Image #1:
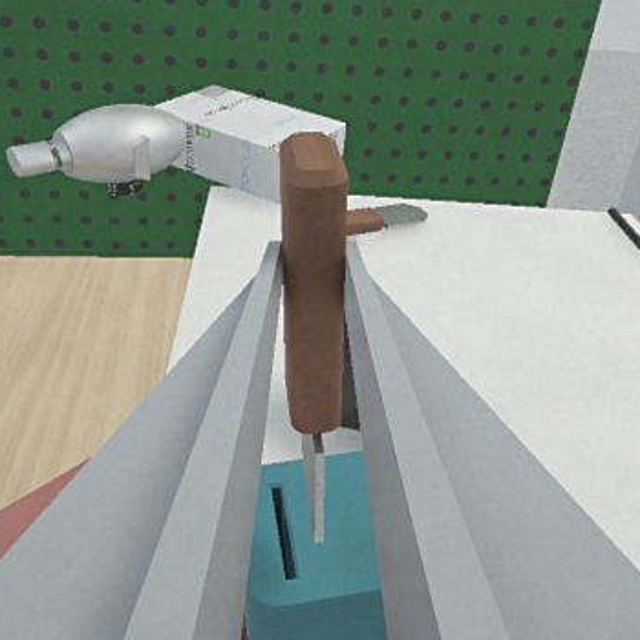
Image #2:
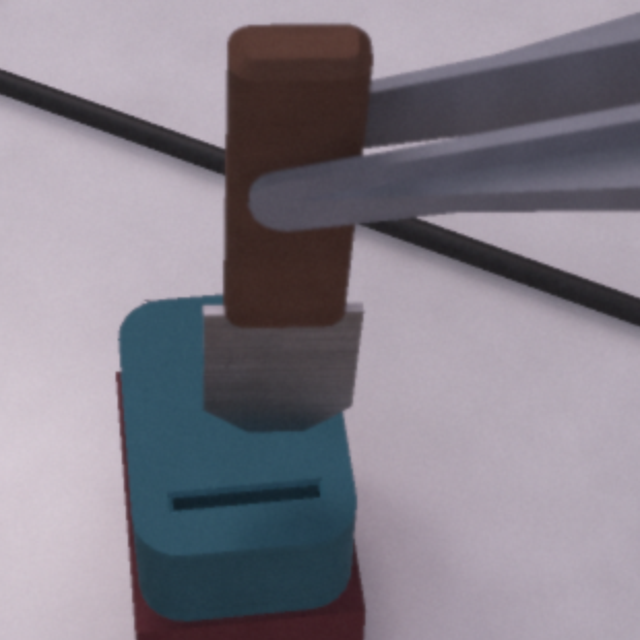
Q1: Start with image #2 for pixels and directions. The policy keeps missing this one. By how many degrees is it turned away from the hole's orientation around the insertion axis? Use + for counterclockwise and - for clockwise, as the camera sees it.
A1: -3°
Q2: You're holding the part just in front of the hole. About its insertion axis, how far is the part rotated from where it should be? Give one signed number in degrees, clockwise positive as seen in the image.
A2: +3°
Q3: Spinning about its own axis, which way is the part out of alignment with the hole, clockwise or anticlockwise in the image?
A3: It's out clockwise.
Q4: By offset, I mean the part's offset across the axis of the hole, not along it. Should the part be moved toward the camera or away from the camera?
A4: toward the camera
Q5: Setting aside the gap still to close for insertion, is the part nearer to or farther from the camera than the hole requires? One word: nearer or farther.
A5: farther
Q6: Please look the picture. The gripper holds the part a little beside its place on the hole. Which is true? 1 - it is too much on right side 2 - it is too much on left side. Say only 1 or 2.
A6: 1
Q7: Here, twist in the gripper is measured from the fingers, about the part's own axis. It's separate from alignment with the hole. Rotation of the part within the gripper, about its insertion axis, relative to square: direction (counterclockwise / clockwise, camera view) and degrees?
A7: counterclockwise, 7°
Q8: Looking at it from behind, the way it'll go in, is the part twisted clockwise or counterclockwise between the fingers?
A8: counterclockwise
